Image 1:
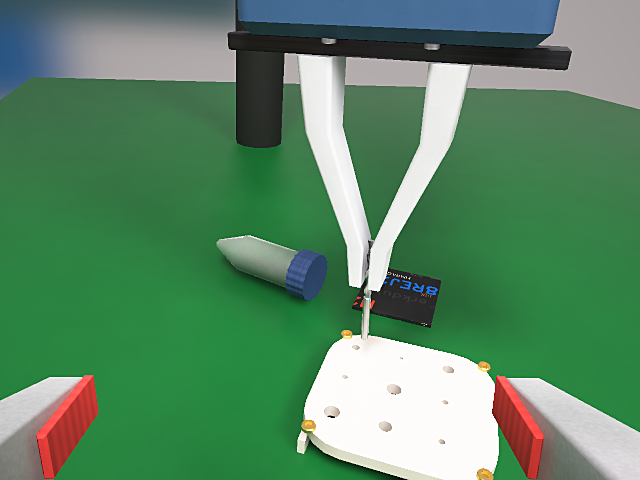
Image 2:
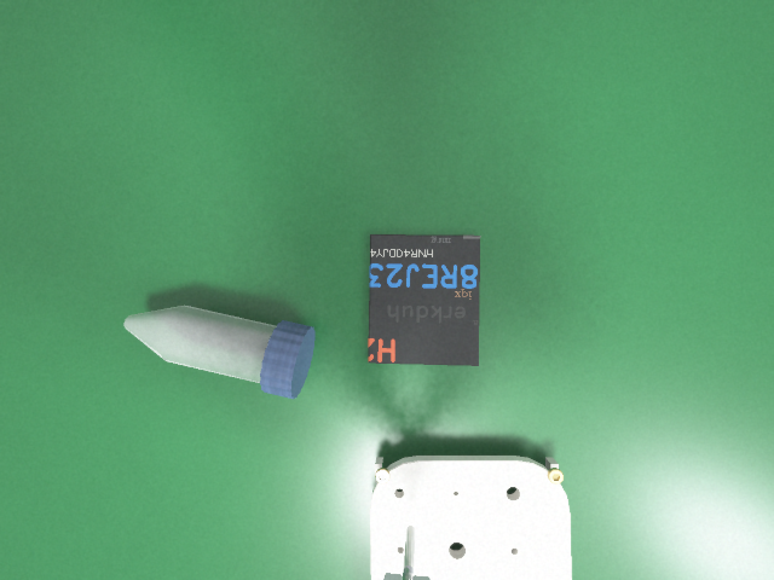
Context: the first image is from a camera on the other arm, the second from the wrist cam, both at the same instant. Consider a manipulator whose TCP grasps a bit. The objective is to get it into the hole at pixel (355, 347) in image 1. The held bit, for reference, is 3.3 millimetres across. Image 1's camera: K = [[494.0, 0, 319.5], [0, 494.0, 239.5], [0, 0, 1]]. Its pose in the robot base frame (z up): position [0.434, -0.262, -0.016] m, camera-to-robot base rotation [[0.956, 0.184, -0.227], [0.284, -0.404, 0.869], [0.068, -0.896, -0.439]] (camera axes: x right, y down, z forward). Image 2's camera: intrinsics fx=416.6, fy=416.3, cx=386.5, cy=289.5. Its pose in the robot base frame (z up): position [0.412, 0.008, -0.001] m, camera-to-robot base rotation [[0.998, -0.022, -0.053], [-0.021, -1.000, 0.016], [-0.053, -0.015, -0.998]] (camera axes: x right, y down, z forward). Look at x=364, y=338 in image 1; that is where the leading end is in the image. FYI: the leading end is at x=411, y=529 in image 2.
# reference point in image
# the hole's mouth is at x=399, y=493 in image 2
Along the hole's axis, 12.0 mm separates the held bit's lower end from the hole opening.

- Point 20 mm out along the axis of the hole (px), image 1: x=360, y=313
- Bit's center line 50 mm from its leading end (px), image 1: x=371, y=240
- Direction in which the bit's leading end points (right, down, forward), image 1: [-0.02, 0.90, 0.44]
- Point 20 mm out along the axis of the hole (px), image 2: x=398, y=520
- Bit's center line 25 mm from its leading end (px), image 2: x=407, y=577
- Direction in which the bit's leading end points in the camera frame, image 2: [0.10, 0.00, 1.00]
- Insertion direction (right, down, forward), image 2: [0.05, 0.02, 1.00]
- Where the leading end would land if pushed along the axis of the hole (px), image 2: x=410, y=512
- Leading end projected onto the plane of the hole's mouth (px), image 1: x=361, y=358
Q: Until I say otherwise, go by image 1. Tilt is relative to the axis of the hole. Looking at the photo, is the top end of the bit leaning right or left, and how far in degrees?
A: Left, 3°
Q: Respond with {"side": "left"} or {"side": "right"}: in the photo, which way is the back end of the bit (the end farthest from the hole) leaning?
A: {"side": "left"}
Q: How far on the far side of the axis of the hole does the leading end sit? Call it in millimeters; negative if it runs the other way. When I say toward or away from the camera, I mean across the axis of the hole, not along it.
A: -7.9
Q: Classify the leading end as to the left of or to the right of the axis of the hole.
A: Right
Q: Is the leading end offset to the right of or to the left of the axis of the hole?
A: Right
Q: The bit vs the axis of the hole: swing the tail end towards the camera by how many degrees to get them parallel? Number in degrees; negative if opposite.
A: -1
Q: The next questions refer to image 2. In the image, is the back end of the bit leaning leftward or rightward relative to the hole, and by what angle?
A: Leftward, 2°
